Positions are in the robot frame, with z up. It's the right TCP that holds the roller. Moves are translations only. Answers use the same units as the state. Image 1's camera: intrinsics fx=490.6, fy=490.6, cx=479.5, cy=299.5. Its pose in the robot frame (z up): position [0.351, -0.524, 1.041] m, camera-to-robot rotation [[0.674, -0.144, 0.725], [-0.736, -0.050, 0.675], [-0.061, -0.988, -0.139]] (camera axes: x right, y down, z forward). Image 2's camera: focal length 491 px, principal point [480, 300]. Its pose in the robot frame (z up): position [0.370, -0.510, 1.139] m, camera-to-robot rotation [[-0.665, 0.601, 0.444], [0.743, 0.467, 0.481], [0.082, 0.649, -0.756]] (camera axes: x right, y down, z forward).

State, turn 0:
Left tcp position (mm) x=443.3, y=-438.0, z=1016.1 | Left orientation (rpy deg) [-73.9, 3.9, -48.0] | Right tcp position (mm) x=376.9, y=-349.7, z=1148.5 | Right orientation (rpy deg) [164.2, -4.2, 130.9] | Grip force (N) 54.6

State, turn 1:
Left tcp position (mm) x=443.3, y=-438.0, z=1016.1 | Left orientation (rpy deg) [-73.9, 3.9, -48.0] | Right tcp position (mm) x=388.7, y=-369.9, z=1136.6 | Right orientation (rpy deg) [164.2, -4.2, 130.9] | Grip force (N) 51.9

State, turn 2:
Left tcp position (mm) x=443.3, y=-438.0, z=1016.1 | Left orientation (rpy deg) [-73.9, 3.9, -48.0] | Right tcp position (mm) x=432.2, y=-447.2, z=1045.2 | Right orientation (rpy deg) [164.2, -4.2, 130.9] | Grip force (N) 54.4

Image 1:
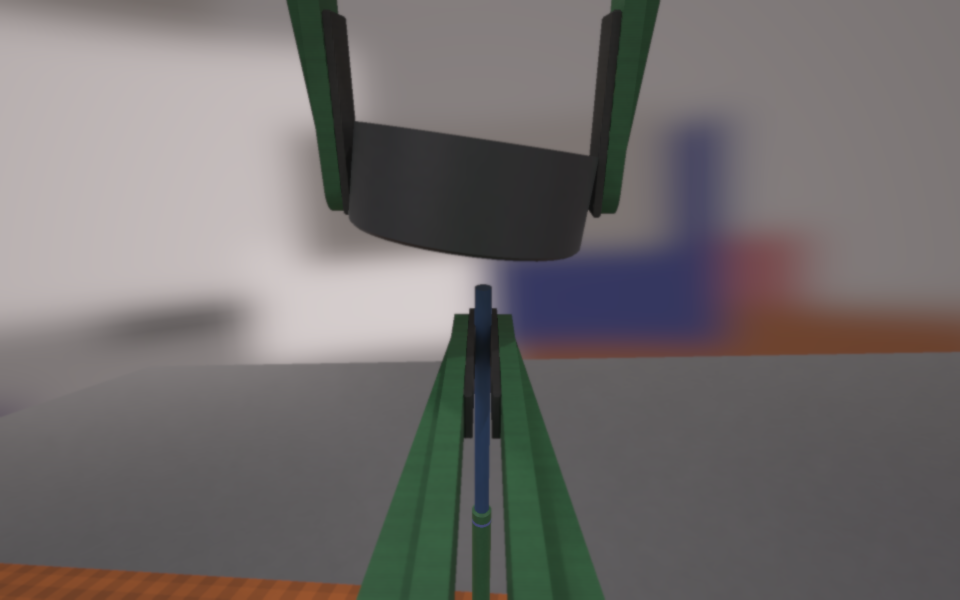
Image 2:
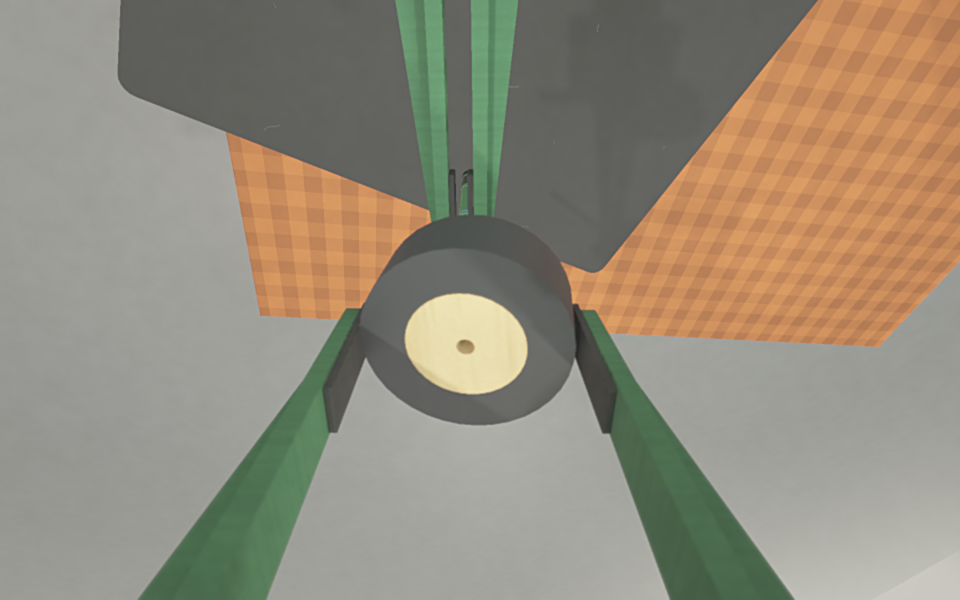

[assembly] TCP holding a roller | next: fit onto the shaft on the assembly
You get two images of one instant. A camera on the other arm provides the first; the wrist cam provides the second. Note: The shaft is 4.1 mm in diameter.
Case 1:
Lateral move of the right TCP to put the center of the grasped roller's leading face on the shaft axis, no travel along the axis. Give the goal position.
x=434.9, y=-450.2, z=1044.9
